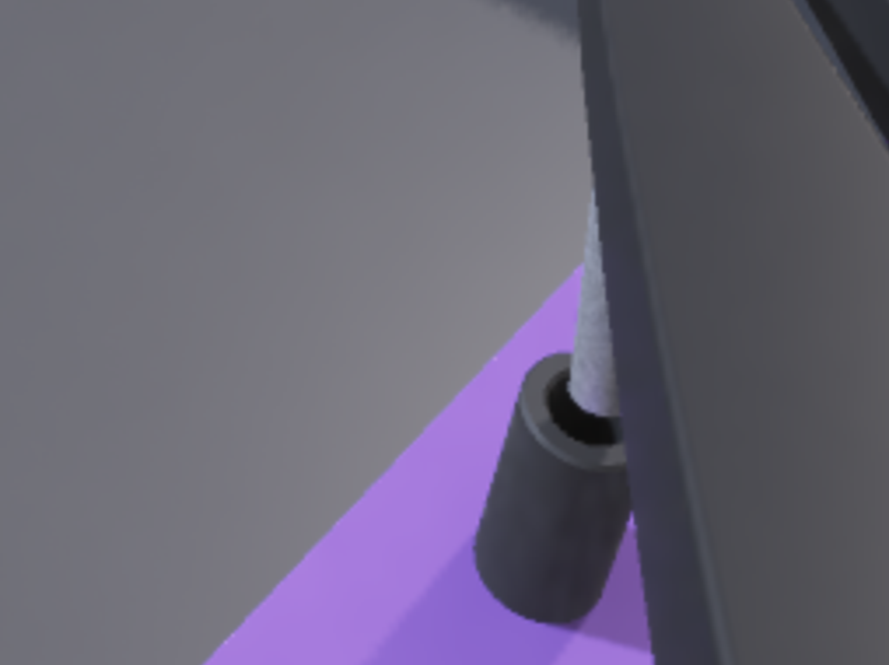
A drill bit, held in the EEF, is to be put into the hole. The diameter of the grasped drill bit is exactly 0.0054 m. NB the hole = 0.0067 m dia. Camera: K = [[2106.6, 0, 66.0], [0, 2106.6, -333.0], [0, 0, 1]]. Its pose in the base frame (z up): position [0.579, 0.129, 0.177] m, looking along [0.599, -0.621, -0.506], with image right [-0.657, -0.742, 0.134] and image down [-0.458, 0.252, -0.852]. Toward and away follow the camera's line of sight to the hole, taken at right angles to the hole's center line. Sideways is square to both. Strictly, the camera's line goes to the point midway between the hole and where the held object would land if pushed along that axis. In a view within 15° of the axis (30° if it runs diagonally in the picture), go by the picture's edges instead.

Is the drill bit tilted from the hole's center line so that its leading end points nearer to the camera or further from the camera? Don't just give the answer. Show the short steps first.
Leading end at (603, 397)
10 mm back along its center line: (616, 294)
If it were straight, that would be at (631, 315)
The difference has a component of 16.0 px further from the camera
At about 10.0 px/mm, that's 16.0 / 10.0 = 1.6 mm
Its rear end leans asin(1.6 / 10) = 9° that way, so its leading end points nearer to the camera
Final answer: Nearer

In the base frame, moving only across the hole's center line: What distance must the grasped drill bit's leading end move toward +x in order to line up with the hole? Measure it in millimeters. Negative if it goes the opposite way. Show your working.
Move to the right ≈ -0.6 mm, along [-0.92, -0.38, 0.03]
Move further from the camera ≈ 0.6 mm, along [0.38, -0.92, 0.10]
x: -0.6 × -0.92 + 0.6 × 0.38 = 0.8 mm
Final answer: 0.8

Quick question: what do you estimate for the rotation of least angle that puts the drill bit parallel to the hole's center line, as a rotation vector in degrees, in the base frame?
[-5, -12, 1]

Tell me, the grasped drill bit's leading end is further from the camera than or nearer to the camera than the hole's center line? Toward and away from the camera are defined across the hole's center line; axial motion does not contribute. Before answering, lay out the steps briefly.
Leading end at (603, 397), hole at (591, 407)
Gap along the axis ≈ 2.4 mm
Pushed straight in, it lands at (597, 416)
Its miss has a component of 6.2 px nearer to the camera
Scale that way ≈ 10.11 px/mm
Offset = 6.2 / 10.11 = 0.6 mm
Final answer: Nearer

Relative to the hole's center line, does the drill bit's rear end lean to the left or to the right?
Left

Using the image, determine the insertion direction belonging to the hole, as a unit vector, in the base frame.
[0.01, -0.10, -0.99]
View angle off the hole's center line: 39 deg
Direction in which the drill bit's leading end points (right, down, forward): [0.00, 0.92, 0.39]
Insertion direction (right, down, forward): [-0.06, 0.82, 0.57]
